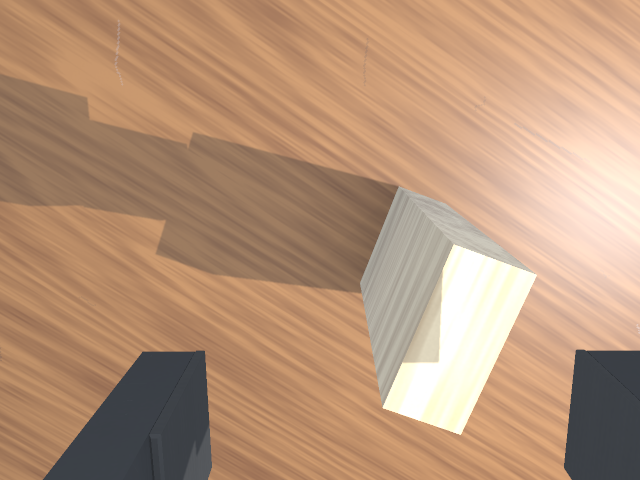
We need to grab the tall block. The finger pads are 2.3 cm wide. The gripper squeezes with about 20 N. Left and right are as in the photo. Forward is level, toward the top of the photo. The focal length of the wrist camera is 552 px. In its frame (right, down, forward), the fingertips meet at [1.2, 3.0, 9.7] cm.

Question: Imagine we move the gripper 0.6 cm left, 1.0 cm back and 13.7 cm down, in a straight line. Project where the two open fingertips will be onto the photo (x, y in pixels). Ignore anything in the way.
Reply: [265, 261] and [415, 260]

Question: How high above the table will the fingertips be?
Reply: -0.6 cm

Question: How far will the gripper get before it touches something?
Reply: About 3.3 cm

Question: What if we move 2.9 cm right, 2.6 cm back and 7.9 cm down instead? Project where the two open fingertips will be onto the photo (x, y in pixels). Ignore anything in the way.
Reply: [354, 357] and [548, 356]

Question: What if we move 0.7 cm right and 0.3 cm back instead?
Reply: [246, 423] and [604, 423]

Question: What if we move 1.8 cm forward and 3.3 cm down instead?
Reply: [236, 260] and [515, 258]

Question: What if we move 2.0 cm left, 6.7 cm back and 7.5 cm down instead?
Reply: [207, 471] and [394, 471]

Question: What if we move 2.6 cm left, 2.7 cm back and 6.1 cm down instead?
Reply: [167, 384] and [380, 384]

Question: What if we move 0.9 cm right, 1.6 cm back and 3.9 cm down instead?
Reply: [281, 385] and [532, 385]

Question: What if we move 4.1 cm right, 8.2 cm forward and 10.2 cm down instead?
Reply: [392, 13] and [590, 11]

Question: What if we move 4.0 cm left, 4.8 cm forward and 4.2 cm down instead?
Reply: [65, 128] and [336, 125]
